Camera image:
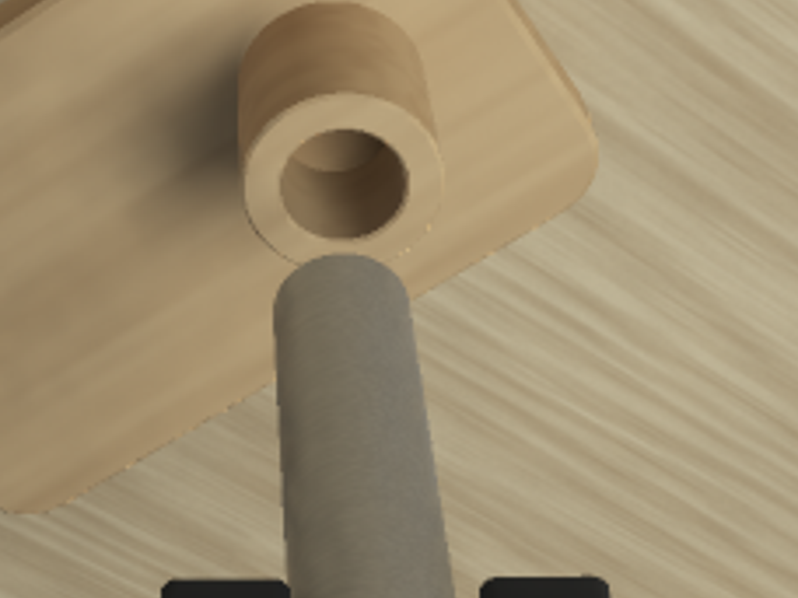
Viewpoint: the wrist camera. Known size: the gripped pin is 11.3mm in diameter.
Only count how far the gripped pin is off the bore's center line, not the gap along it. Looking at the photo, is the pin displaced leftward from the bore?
Yes

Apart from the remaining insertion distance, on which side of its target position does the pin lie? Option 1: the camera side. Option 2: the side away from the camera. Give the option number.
1

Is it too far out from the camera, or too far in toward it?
Too far in toward the camera, 4.0 mm.

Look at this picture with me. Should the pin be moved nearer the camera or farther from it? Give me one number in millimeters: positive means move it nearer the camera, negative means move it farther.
-4.0 mm
